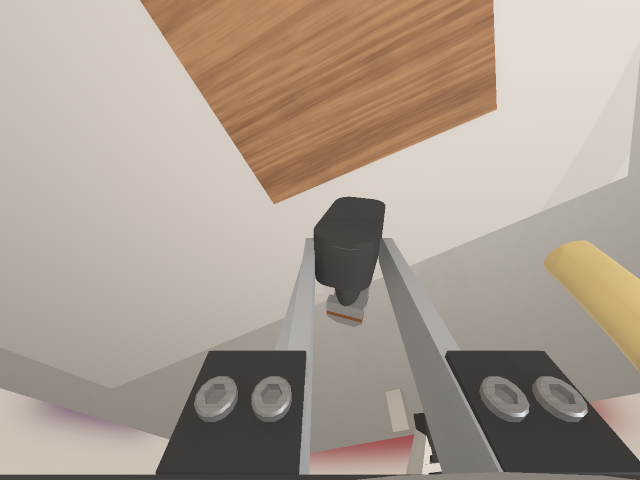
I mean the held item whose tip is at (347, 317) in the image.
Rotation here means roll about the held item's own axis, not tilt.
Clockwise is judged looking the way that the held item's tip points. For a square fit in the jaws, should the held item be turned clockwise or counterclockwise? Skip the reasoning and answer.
counterclockwise
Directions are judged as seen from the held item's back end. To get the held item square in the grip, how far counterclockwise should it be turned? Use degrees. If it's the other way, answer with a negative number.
20
